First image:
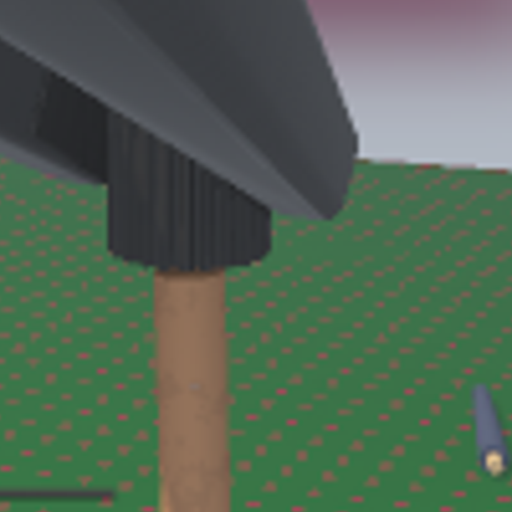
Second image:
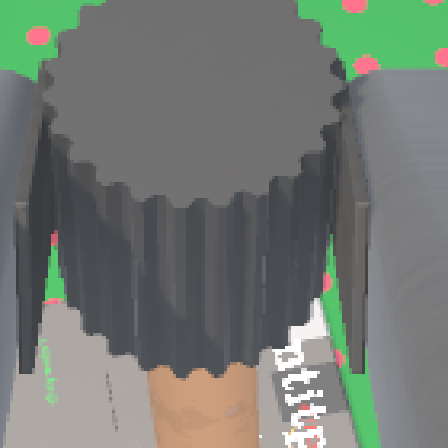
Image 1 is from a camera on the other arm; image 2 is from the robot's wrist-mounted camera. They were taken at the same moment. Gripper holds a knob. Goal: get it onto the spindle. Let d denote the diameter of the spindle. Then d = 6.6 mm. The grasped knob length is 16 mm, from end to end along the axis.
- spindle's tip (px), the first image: [189, 269]
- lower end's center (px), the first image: [189, 248]
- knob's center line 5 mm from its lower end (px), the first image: [189, 195]
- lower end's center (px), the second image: [192, 259]
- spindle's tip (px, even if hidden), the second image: [194, 280]
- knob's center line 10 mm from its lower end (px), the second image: [192, 154]
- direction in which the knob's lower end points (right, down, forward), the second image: [0.00, 0.64, 0.77]
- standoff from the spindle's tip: 2.0 mm
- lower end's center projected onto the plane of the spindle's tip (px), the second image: [194, 279]
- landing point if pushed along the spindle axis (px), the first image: [189, 269]
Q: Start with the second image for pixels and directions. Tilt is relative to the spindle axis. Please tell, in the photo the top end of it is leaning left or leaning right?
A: right
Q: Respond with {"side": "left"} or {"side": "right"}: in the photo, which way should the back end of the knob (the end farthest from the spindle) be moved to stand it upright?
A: {"side": "left"}
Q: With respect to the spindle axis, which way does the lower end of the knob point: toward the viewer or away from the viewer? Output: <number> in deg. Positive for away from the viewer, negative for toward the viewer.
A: 0
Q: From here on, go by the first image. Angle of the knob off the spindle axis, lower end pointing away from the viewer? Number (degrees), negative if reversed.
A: +1
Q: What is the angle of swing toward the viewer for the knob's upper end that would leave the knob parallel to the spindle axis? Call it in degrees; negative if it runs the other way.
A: -1
